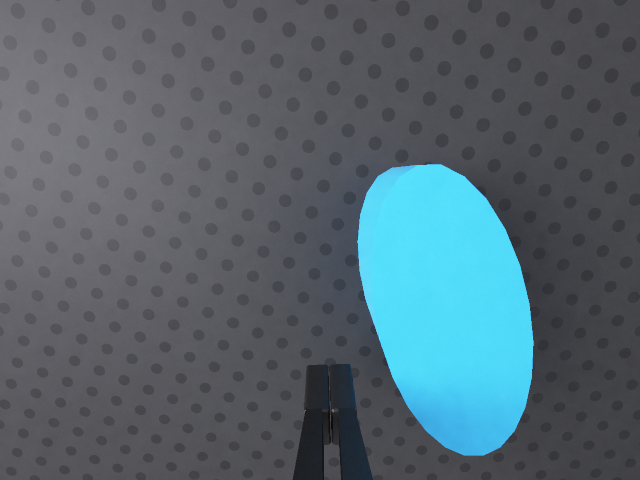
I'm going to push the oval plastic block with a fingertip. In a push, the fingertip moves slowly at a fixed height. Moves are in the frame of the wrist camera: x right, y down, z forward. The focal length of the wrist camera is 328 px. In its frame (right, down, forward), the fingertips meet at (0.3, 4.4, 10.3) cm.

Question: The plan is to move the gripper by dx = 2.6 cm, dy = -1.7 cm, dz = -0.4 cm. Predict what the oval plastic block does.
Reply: It slides along with almost no turn.

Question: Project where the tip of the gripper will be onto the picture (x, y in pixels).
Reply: (416, 328)

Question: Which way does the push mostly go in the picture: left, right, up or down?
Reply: right

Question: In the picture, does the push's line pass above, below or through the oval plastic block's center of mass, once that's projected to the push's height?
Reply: Through it

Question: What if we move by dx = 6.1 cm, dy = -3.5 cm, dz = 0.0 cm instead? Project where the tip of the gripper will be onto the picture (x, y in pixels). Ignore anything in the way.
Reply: (522, 269)
